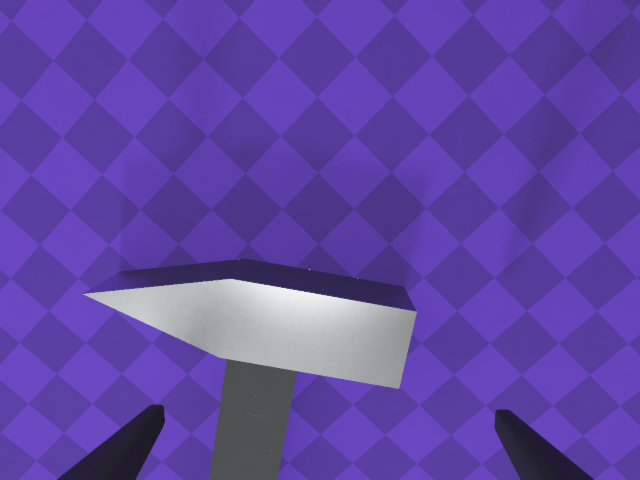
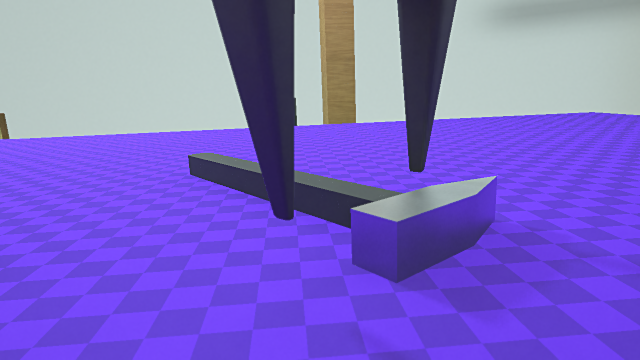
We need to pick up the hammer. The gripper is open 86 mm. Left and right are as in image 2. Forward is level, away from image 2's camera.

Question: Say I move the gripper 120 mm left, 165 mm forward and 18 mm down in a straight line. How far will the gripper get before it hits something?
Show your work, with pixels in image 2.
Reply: Path of the gripper's tip: [363, 190] to [194, 168]
Height above the table: 24 mm to 6 mm
Nothing is in the way.
Answer: All the way
